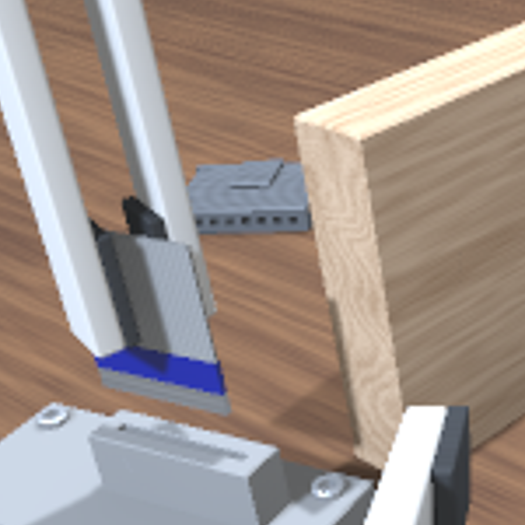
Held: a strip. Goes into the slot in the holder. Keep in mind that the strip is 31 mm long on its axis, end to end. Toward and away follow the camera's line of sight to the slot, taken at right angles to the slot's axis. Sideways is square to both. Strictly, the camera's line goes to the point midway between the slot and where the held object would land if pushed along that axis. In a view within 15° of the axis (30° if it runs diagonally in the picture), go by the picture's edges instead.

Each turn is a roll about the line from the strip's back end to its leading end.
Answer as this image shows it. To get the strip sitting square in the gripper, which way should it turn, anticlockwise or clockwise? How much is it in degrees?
27.0 deg clockwise

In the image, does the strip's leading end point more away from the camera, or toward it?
Away
